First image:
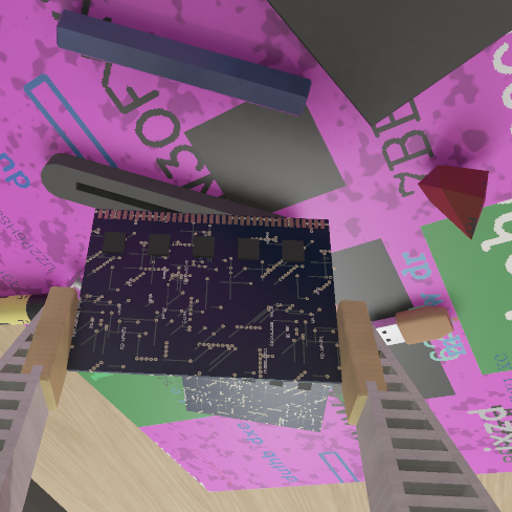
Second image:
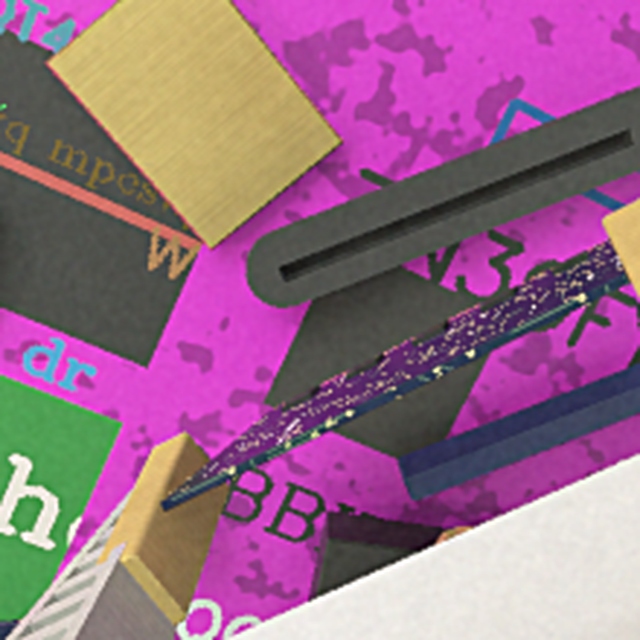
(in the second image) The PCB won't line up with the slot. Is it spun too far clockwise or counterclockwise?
It's spun 8° too far counterclockwise.

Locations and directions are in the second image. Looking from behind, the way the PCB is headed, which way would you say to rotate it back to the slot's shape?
Clockwise.

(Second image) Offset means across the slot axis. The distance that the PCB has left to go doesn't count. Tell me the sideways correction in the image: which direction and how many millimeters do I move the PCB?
Right, 6.4 mm

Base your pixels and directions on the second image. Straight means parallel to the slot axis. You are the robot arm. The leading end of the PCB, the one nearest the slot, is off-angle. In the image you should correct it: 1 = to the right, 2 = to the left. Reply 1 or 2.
2

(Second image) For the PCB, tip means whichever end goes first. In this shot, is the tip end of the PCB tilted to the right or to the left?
It's tilted to the right.

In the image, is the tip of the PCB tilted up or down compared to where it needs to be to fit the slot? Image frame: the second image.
down

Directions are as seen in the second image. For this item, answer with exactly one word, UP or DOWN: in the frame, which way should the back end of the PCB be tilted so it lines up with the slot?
DOWN

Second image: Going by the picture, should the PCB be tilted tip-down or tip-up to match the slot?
tip-up

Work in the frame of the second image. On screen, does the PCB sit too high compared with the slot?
No
